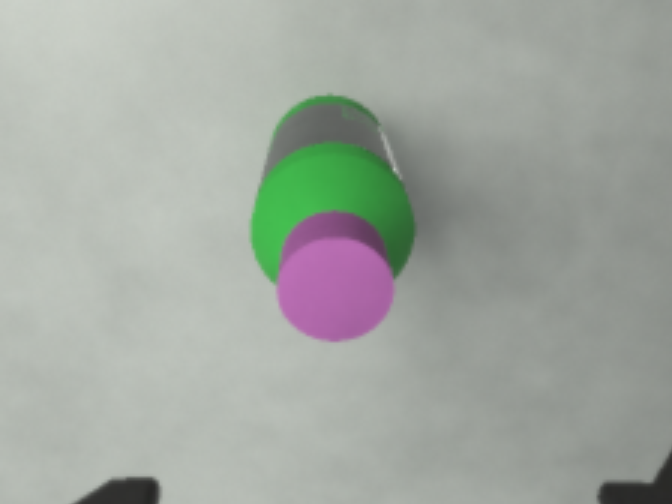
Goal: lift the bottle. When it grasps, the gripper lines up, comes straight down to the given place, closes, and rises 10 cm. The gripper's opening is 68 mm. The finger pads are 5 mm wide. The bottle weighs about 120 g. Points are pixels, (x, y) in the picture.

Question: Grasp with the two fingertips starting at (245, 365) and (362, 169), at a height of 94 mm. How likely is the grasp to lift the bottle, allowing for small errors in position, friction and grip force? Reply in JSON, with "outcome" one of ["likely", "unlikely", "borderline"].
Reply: {"outcome": "borderline"}
